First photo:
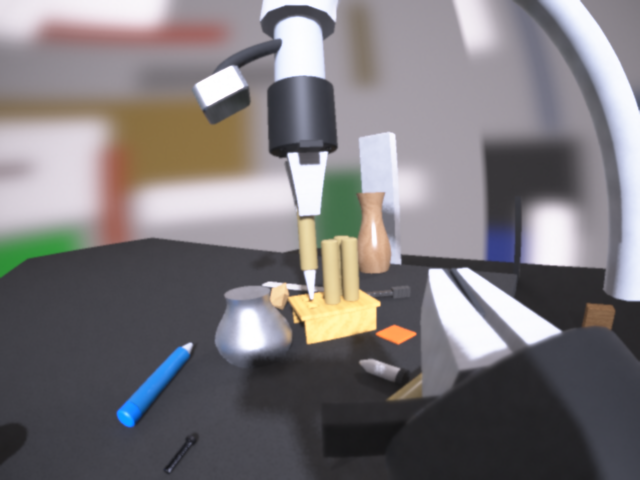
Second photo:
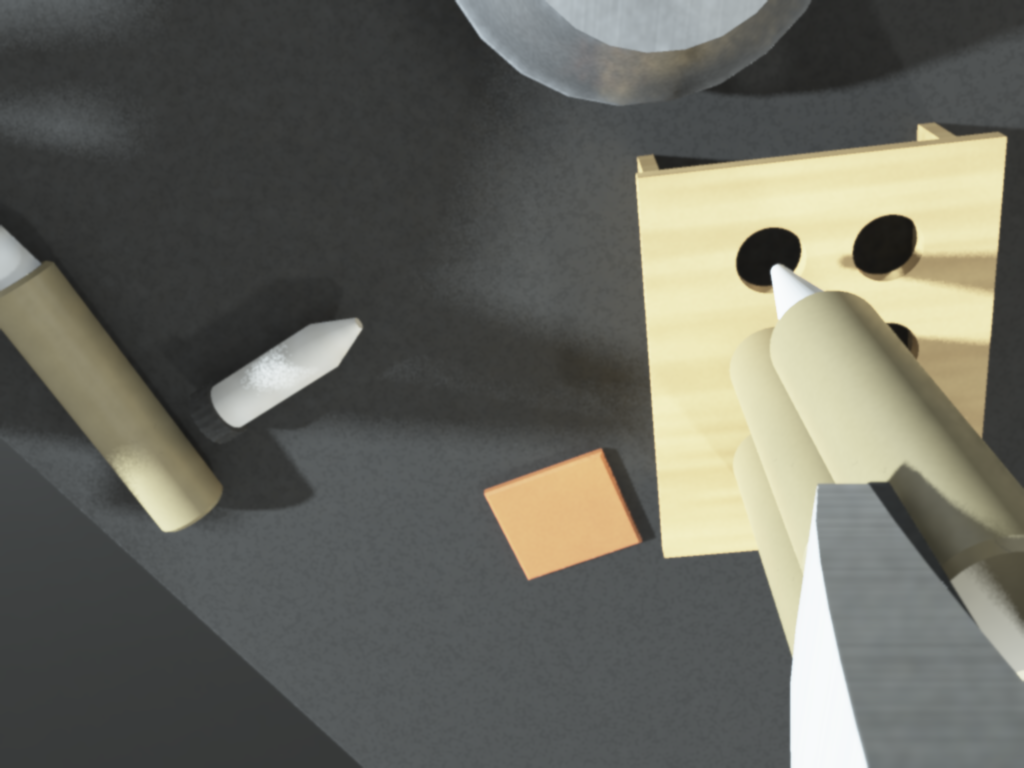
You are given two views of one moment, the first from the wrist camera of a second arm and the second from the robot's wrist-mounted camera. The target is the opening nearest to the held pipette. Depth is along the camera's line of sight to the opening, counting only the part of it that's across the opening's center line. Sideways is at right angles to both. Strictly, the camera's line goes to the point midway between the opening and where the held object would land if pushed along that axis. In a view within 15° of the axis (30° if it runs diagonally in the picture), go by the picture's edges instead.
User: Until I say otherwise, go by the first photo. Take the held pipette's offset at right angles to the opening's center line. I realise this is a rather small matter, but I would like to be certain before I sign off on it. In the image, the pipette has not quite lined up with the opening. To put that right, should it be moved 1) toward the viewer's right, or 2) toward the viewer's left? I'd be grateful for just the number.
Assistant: 1
